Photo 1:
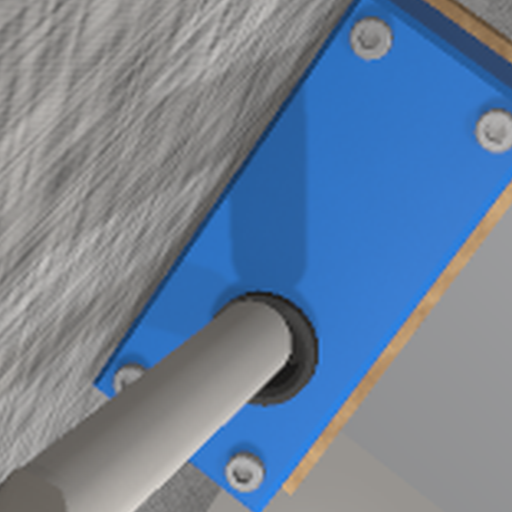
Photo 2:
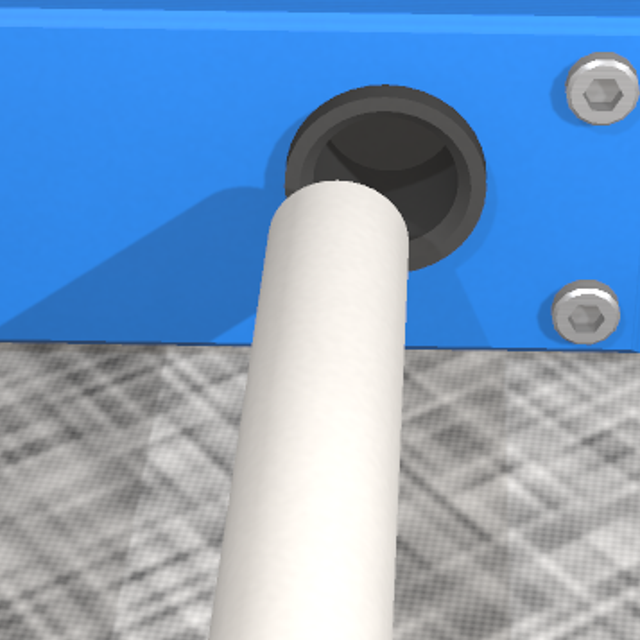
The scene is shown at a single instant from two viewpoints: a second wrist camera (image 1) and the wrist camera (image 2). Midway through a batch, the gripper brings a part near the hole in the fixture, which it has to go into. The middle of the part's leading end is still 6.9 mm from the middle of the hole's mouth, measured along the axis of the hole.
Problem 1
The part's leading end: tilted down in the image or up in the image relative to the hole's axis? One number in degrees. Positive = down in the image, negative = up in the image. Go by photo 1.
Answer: 0.6
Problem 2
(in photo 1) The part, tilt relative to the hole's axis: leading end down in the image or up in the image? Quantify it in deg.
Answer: down, 0.6 deg
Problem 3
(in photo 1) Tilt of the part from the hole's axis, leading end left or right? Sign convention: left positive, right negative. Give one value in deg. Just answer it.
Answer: -0.1
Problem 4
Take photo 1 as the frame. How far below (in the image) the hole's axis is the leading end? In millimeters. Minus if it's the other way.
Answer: -4
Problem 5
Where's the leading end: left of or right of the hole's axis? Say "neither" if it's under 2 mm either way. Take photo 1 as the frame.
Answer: neither
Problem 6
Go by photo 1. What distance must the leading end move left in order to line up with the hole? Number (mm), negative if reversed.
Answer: 1
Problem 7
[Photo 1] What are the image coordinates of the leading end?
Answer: (252, 340)
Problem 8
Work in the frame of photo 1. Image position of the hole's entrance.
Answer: (259, 350)
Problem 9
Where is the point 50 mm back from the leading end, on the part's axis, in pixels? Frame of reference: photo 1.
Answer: (121, 453)
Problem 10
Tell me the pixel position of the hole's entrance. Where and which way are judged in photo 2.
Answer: (385, 188)
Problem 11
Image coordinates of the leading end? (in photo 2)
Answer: (338, 242)
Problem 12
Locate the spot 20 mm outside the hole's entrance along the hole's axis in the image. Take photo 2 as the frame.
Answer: (379, 319)
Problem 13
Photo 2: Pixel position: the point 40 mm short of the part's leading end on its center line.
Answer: (308, 561)
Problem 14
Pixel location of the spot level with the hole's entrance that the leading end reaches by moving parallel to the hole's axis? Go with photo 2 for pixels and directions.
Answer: (342, 199)
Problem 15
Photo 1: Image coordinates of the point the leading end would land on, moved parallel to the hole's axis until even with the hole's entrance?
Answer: (266, 327)
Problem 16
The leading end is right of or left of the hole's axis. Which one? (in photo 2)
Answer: left
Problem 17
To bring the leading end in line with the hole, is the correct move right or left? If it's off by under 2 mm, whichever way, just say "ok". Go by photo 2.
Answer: right
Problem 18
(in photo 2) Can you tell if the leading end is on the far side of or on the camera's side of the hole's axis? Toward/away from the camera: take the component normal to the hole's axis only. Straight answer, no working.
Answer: far side
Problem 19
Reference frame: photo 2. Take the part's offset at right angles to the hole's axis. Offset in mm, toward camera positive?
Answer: -1 mm
